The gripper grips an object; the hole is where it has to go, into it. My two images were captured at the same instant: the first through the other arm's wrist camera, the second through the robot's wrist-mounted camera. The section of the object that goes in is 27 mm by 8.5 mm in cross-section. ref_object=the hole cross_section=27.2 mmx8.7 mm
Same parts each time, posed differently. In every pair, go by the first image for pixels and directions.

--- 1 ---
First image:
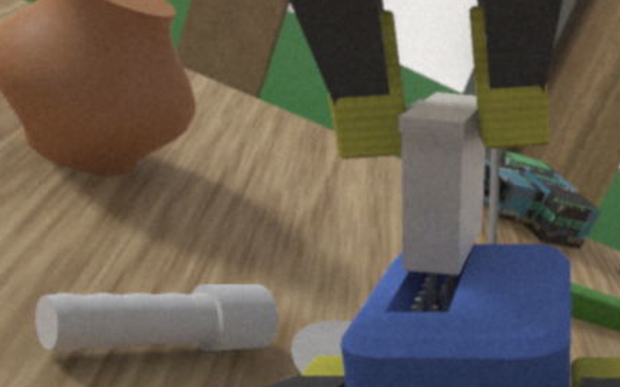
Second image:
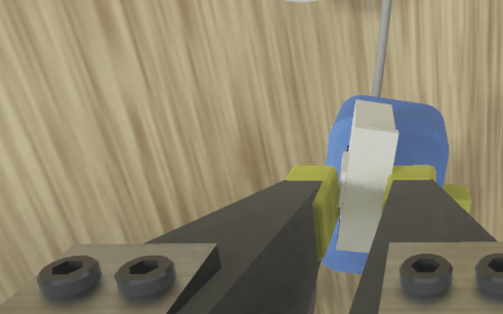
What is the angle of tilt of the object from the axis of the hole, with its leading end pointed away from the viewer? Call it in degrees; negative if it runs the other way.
+1

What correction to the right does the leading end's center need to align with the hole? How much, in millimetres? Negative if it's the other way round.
-2.5

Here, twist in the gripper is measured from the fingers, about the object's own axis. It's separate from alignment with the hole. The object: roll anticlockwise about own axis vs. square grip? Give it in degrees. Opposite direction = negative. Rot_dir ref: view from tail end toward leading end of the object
-11
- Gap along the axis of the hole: 1.3 mm

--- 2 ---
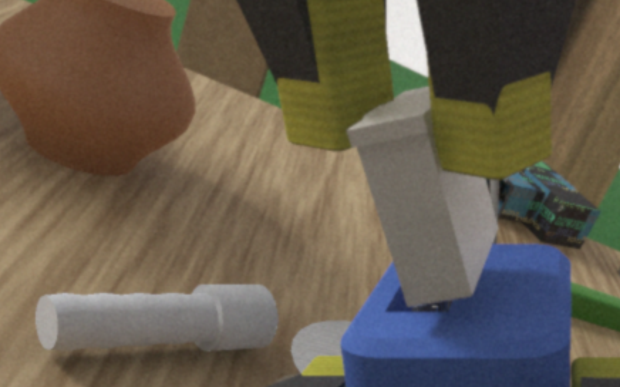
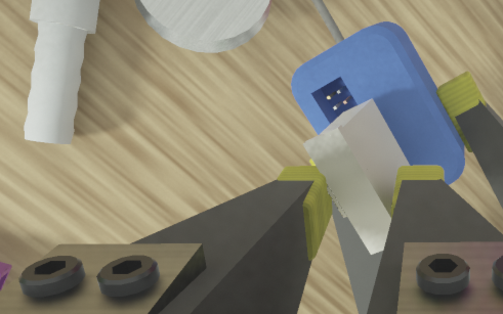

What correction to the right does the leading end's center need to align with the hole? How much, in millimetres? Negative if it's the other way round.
-3.9

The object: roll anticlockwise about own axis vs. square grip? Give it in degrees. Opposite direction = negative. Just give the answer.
+28
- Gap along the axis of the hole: 4.8 mm

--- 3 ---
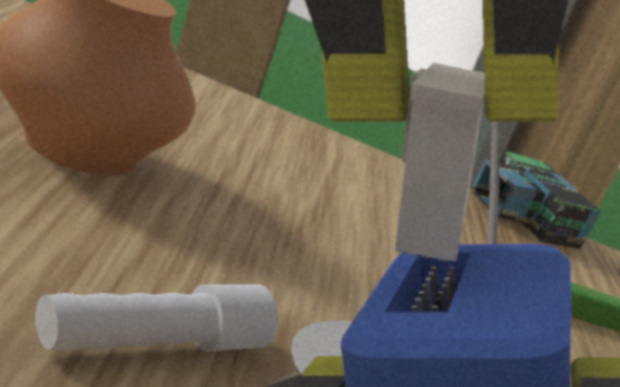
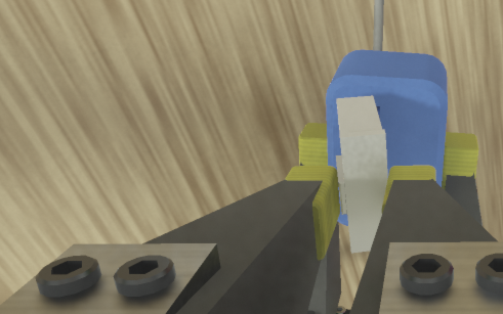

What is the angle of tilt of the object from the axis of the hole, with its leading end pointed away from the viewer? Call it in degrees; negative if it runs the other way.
+2

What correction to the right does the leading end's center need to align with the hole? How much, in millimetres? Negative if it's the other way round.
-0.8

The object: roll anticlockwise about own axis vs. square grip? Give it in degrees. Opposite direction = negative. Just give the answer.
0
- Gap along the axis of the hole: 6.4 mm

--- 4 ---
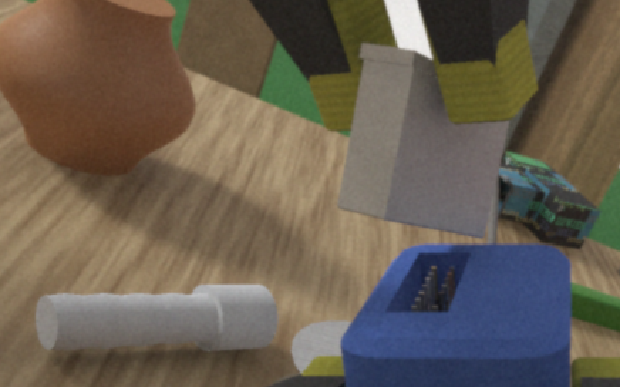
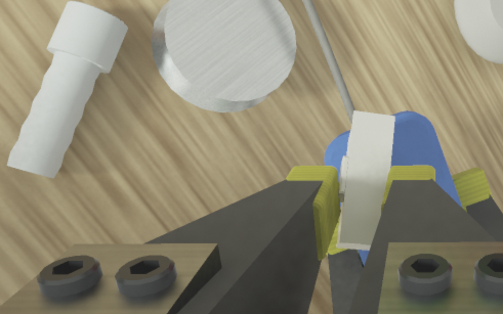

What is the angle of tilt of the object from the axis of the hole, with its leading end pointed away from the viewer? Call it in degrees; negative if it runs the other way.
-13

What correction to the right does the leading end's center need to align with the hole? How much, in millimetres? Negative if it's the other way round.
+1.7

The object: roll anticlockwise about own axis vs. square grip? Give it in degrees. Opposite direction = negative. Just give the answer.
-4
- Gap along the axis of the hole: 7.0 mm

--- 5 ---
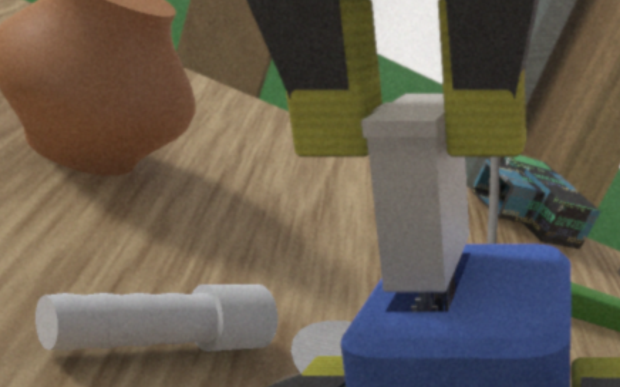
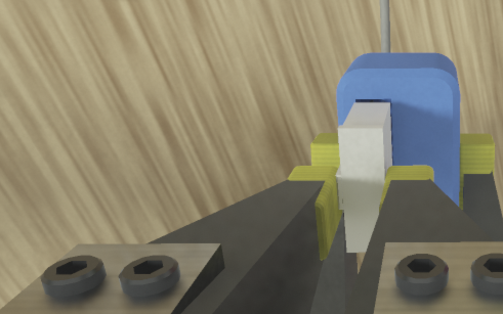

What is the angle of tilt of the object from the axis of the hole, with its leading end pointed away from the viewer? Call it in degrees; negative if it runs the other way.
0

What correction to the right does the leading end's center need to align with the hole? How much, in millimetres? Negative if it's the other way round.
0.0

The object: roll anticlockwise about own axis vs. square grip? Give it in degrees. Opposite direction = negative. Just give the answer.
0
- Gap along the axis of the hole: 2.8 mm
